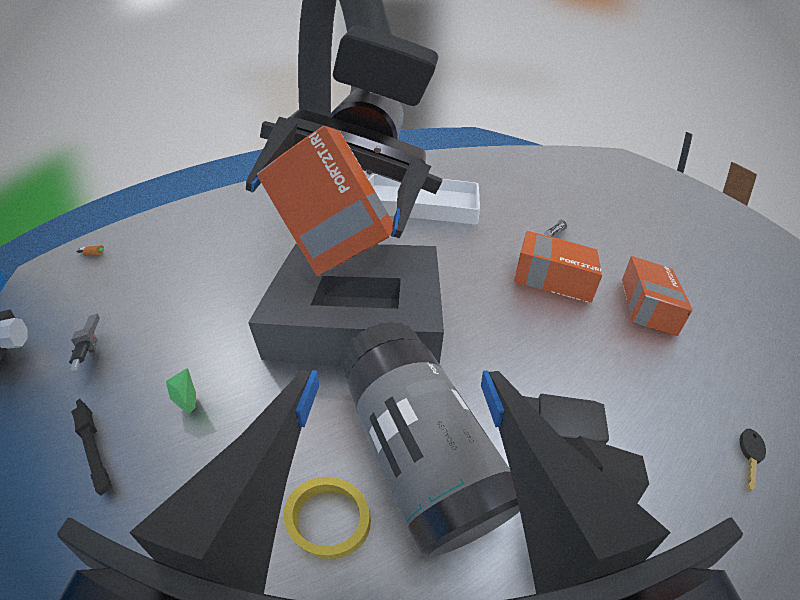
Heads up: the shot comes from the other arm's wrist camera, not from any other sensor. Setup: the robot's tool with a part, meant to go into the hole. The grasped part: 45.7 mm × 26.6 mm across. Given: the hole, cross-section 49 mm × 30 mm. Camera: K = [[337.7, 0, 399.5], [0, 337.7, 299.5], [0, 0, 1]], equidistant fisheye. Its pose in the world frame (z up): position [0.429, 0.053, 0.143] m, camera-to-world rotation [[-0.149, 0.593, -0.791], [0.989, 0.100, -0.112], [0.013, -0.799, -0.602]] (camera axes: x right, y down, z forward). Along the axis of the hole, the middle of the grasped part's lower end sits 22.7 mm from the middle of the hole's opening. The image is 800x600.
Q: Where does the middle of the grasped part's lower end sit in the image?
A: (357, 251)
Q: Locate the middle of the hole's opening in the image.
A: (357, 291)
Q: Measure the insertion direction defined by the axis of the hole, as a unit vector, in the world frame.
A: [0.00, 0.00, -1.00]
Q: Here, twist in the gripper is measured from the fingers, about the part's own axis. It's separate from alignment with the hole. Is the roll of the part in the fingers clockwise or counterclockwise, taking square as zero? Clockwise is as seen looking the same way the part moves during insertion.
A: clockwise
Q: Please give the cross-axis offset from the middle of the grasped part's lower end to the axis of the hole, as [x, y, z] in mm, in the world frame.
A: [6.0, -0.1, 0.0]
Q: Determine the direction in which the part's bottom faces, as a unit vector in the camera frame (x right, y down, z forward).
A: [0.49, 0.83, 0.28]
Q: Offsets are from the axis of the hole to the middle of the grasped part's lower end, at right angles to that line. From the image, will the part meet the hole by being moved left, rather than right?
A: Yes
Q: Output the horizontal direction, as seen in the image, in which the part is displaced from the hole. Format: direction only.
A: right
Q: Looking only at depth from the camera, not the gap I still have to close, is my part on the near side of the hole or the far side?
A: It's on the far side.
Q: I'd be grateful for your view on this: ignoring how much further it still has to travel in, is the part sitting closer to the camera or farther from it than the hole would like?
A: farther
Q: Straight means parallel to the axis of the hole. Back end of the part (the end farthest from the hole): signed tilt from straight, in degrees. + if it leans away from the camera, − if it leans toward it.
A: 23°
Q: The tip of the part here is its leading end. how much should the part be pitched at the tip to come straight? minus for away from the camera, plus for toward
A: -23°
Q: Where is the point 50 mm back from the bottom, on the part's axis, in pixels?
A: (312, 174)
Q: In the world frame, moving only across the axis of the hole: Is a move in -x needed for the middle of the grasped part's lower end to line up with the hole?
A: no
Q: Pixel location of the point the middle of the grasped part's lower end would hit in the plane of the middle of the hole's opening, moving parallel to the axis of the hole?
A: (360, 285)
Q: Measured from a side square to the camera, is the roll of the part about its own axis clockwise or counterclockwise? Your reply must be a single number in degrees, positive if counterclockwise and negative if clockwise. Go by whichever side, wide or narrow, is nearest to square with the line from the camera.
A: -19
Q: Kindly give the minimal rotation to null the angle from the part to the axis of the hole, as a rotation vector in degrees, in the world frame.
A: [-32, 12, 0]
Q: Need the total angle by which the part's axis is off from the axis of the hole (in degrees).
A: 35°
